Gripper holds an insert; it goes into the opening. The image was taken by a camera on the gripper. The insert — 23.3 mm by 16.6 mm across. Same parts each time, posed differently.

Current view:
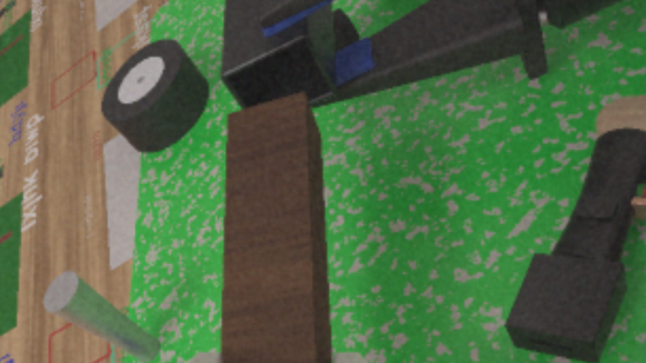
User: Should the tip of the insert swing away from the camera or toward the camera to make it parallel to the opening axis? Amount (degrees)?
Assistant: 1° away
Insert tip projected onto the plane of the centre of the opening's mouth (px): (275, 82)

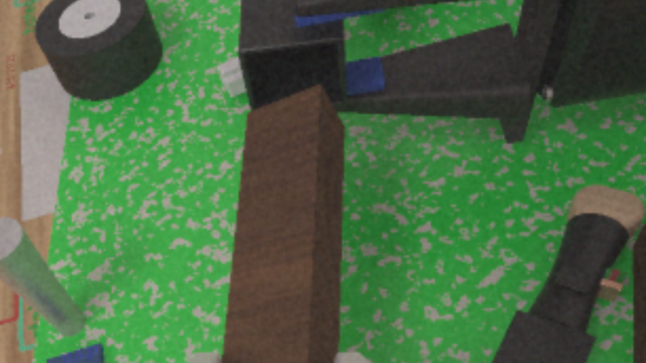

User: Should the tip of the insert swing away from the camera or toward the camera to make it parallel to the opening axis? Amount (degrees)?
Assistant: 2° away
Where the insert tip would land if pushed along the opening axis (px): (296, 93)

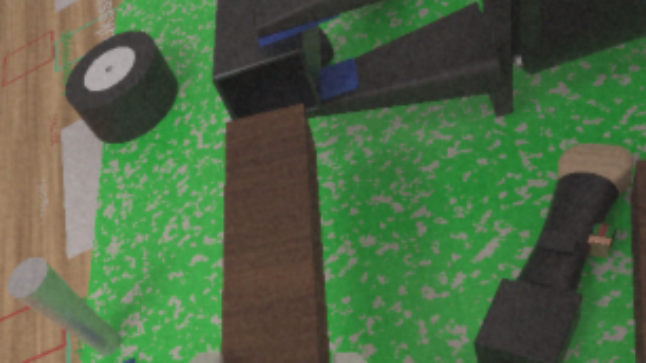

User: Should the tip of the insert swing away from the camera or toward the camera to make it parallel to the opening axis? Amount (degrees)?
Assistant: 1° toward
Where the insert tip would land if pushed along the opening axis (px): (271, 90)

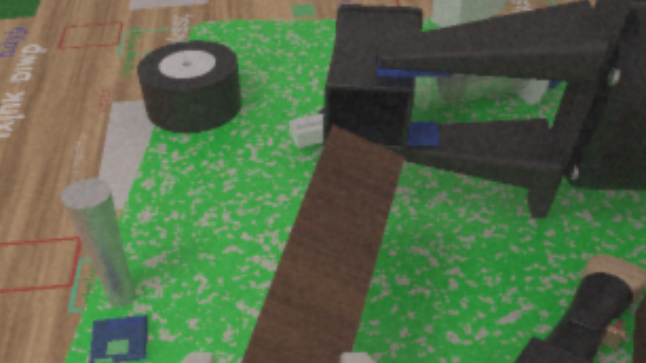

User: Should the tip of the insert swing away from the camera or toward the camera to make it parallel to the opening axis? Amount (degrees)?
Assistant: 4° away
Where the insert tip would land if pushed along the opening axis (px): (366, 105)

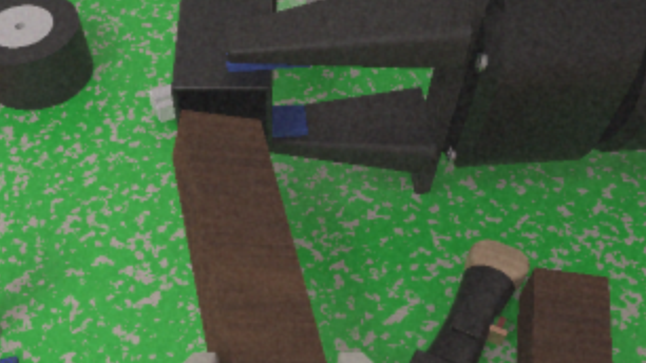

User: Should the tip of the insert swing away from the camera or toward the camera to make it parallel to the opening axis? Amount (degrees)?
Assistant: 2° toward
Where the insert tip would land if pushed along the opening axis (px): (216, 114)
